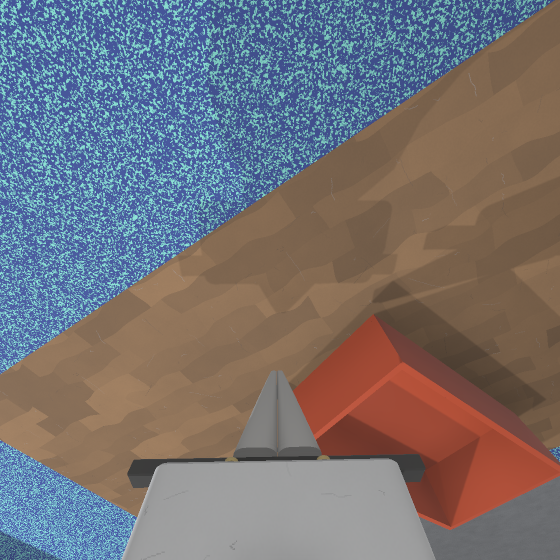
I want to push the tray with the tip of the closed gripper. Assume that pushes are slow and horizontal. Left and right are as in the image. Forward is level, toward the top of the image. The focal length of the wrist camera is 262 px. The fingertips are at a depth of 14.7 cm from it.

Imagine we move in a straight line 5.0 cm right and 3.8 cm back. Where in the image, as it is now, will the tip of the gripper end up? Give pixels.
(356, 420)

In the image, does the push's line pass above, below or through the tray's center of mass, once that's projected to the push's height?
Through it

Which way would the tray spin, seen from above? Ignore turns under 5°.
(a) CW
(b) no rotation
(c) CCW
b

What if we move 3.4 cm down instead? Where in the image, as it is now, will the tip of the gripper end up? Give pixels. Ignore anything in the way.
(276, 337)

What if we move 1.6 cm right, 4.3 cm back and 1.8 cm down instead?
(299, 401)

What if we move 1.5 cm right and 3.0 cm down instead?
(299, 341)
